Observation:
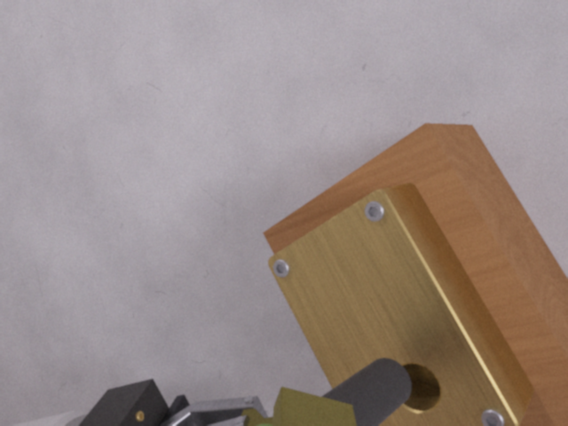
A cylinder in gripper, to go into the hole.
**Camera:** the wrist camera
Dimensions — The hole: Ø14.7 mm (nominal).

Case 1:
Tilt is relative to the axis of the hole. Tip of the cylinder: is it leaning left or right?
Right.
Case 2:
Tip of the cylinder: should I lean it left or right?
Left.
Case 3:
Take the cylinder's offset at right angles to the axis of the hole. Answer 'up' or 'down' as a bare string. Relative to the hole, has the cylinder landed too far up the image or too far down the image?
up
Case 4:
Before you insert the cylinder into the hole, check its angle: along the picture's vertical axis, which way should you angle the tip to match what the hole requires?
Up
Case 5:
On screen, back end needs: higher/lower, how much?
Lower, 1.7°
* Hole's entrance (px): (415, 387)
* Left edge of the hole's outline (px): (392, 382)
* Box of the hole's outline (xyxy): [392, 364, 439, 411]
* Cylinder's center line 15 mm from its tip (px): (364, 400)
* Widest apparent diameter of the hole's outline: 52 px
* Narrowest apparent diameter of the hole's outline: 42 px
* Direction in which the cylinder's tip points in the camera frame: [0.57, -0.09, 0.81]
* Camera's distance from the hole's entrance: 18.3 cm
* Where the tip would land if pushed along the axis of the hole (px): (408, 362)
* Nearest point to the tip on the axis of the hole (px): (397, 408)
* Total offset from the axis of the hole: 8 mm
